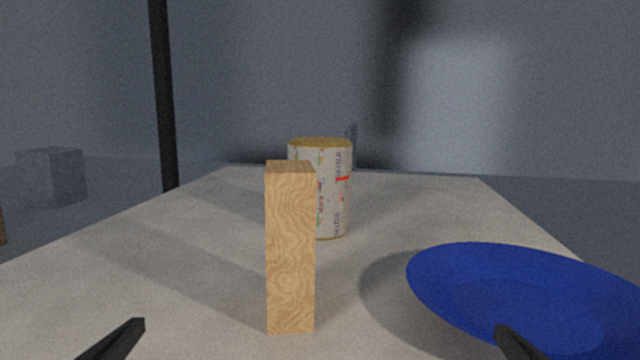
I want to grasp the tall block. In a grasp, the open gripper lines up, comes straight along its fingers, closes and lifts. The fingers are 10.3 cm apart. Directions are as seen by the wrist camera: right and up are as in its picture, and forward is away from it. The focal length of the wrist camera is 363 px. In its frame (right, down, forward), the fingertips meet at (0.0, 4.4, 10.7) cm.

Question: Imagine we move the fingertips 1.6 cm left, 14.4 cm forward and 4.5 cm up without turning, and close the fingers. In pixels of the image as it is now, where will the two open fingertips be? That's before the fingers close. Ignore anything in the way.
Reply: (222, 176) and (370, 179)

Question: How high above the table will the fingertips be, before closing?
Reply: 10.2 cm

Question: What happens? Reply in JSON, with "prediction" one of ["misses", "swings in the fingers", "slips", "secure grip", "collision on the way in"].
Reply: {"prediction": "secure grip"}

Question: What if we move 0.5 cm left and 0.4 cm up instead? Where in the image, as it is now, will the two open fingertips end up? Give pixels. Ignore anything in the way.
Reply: (128, 312) and (476, 319)

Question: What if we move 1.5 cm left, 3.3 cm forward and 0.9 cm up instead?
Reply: (148, 267) and (414, 272)

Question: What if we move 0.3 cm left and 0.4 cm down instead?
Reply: (136, 336) and (484, 344)

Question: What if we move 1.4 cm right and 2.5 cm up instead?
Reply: (194, 239) and (542, 246)

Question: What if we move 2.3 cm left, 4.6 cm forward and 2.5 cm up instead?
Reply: (144, 220) and (387, 225)

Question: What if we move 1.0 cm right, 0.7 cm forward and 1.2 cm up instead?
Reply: (186, 278) and (513, 284)

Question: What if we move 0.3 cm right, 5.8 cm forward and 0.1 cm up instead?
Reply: (212, 271) and (438, 276)

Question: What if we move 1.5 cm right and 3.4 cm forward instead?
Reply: (224, 289) and (489, 294)
